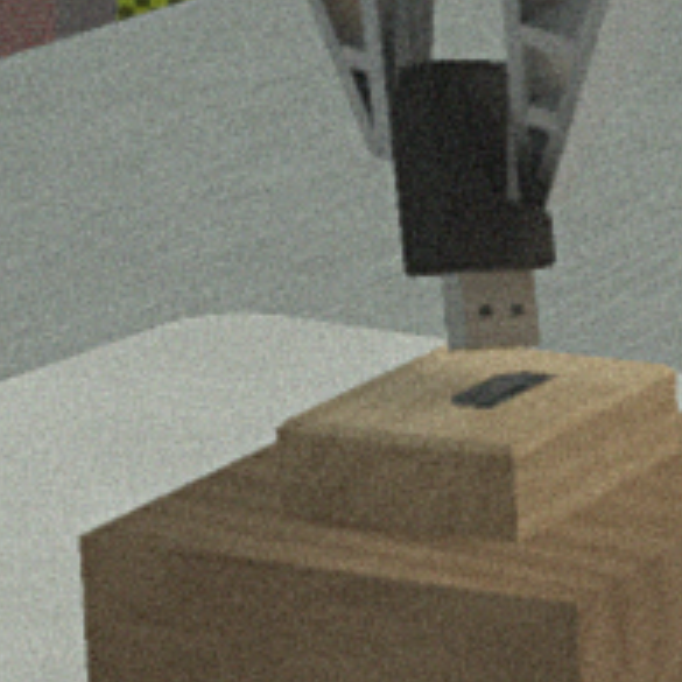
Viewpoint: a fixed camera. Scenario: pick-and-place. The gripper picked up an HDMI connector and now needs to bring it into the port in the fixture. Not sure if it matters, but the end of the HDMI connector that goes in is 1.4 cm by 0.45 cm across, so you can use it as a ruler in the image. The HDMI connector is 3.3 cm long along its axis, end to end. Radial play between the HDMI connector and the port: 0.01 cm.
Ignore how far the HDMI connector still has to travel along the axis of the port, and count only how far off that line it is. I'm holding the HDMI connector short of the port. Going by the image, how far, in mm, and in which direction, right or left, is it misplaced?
1 mm, left
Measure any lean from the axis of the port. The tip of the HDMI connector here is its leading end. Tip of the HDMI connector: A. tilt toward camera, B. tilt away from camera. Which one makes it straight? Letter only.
B
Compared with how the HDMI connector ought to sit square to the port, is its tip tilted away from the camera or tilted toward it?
Toward it
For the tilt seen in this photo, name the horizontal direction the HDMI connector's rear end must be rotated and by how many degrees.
Right, 4°
